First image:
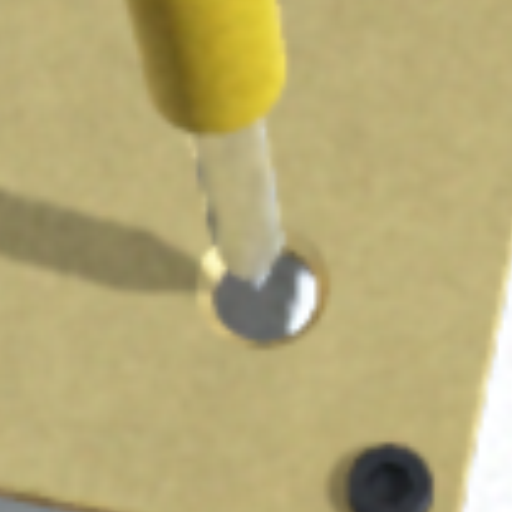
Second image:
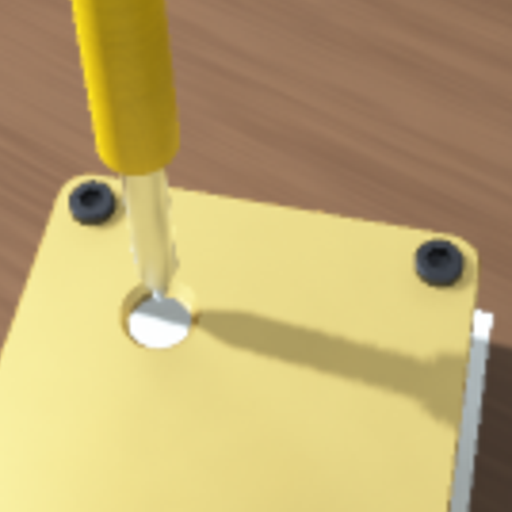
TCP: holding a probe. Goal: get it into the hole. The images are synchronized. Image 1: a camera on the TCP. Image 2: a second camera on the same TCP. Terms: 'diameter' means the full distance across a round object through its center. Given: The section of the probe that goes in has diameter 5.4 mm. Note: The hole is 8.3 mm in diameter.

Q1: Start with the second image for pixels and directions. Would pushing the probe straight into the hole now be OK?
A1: Yes. It's lined up and straight, so guide it straight in.
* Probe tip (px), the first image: [256, 284]
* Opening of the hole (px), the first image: [262, 285]
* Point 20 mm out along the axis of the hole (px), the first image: [241, 171]
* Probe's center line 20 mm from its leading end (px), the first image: [233, 168]
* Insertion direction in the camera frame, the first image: [0.06, 0.59, 0.81]
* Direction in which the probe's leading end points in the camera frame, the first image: [0.06, 0.59, 0.81]
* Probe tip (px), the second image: [161, 299]
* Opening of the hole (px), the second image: [159, 313]
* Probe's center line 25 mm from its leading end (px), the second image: [145, 189]
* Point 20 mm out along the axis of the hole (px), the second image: [147, 228]
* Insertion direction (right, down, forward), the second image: [0.06, 0.71, 0.71]
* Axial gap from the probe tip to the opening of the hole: 2 mm
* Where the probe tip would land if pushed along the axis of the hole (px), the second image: [162, 308]
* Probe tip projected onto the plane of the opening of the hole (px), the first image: [258, 295]
